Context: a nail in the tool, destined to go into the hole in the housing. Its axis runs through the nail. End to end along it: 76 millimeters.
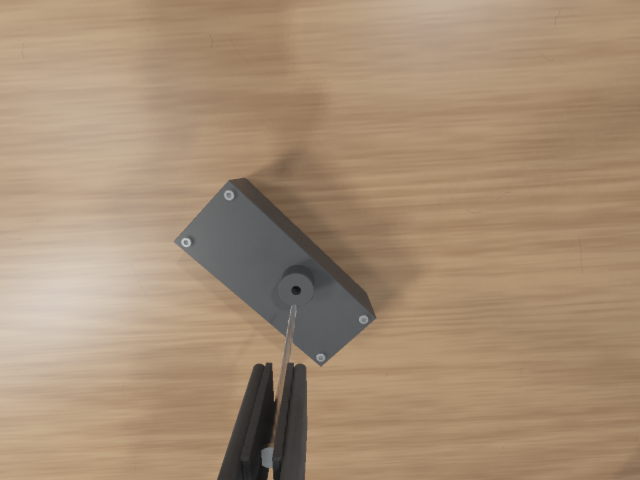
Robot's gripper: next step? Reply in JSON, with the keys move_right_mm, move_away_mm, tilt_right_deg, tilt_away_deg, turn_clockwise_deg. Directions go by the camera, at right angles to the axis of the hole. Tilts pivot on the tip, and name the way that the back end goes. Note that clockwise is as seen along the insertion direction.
{"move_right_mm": -0.3, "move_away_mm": -0.7, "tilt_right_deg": 0, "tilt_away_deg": 0, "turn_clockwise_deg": 0}
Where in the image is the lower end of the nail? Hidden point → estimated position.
[294, 303]
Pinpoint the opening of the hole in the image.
[296, 290]
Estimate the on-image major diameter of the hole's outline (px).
10 px
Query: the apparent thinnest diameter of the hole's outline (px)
9 px
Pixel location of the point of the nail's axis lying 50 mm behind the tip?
[283, 377]
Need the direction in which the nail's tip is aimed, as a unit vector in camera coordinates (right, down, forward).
[-0.01, -0.25, 0.97]
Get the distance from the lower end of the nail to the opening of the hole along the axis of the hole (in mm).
13.4 mm
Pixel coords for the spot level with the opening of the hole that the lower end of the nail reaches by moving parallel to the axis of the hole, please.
[296, 291]
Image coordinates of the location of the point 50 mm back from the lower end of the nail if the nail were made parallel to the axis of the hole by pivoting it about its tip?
[282, 377]
